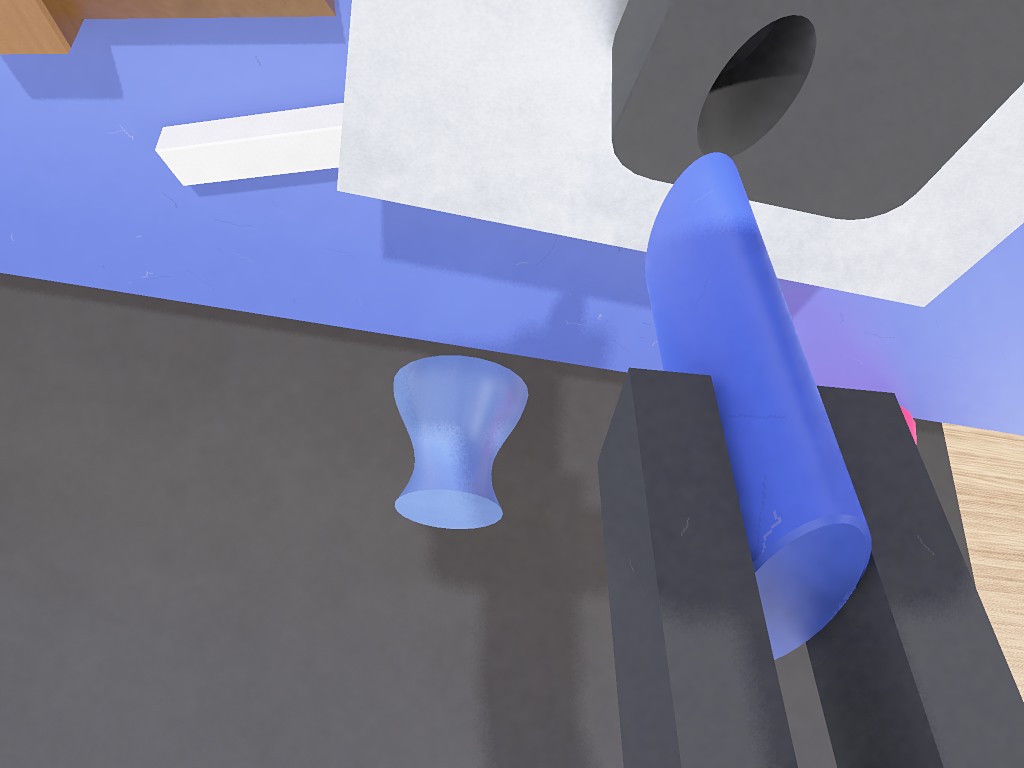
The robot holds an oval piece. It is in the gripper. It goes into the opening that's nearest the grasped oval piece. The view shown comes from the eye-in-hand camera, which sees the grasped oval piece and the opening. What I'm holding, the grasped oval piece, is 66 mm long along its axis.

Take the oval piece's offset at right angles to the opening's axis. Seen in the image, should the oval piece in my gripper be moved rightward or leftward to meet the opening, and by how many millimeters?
Rightward, 11 mm
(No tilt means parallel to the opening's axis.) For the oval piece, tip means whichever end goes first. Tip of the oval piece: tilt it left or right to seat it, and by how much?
Right by 8°
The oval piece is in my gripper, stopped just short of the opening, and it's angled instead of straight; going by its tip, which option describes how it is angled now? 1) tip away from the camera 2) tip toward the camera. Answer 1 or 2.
1
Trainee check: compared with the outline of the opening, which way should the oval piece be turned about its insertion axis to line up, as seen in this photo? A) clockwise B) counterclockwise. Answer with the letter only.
A
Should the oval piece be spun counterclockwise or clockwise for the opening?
Clockwise
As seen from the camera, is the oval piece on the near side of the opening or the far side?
far
